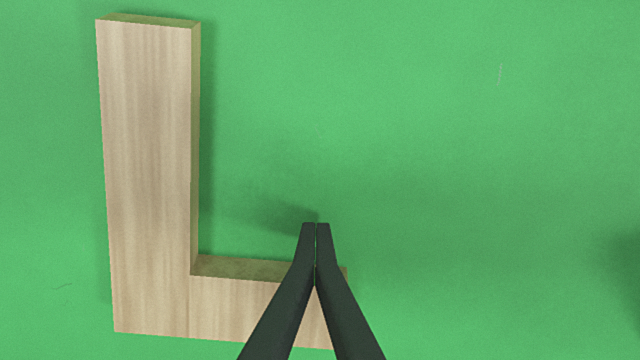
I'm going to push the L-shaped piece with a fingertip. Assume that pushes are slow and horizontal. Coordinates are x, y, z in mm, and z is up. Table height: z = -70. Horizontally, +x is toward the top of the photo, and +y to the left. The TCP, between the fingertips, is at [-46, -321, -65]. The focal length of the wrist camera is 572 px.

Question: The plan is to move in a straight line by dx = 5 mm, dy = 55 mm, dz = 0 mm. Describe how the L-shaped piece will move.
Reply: It slides along with almost no turn.
